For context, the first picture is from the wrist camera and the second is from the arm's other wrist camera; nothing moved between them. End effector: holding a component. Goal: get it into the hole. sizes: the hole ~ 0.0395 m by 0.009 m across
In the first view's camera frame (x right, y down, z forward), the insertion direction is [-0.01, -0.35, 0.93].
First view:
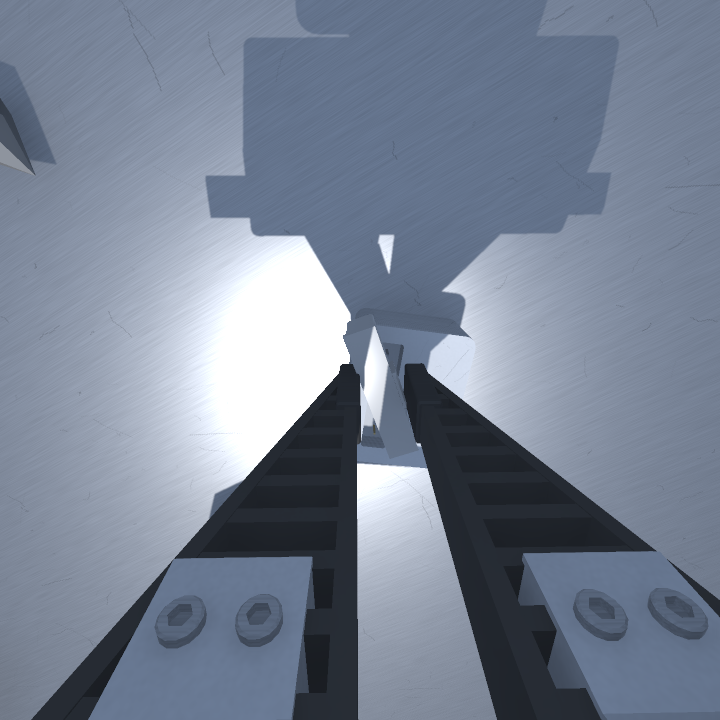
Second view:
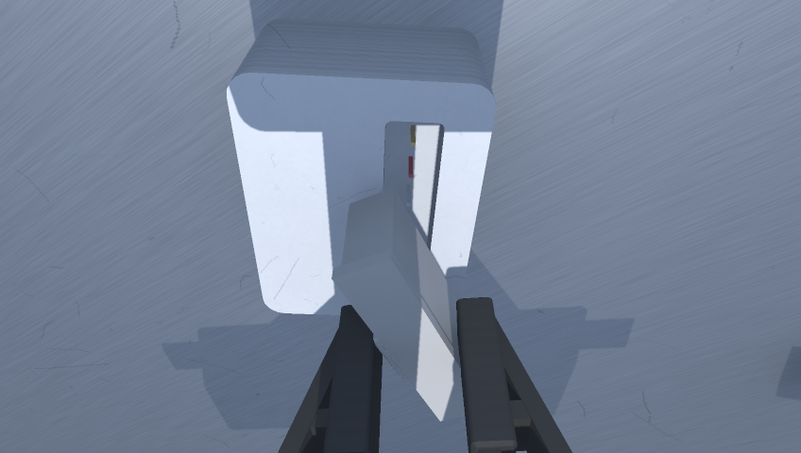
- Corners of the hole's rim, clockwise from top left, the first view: (376, 341), (404, 344), (385, 448), (360, 445)

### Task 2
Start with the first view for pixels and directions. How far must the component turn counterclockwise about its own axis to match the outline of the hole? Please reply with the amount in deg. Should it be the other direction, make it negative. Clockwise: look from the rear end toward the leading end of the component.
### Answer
-27

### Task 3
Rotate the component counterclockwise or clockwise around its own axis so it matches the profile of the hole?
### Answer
Clockwise
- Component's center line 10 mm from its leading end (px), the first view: (381, 385)
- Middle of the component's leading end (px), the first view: (379, 372)
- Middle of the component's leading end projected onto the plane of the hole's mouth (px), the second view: (417, 265)
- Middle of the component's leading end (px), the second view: (417, 273)
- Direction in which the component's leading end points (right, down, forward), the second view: [0.01, -0.64, 0.77]

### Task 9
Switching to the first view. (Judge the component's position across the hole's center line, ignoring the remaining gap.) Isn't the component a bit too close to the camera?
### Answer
Yes

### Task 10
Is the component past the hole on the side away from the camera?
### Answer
No

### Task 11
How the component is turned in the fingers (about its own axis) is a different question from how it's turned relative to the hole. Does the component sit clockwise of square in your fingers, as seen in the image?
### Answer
No

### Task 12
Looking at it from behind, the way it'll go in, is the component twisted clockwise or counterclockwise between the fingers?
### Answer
counterclockwise
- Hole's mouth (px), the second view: (407, 223)
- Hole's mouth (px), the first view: (381, 398)
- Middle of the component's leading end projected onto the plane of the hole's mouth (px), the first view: (378, 370)
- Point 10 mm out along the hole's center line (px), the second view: (407, 263)
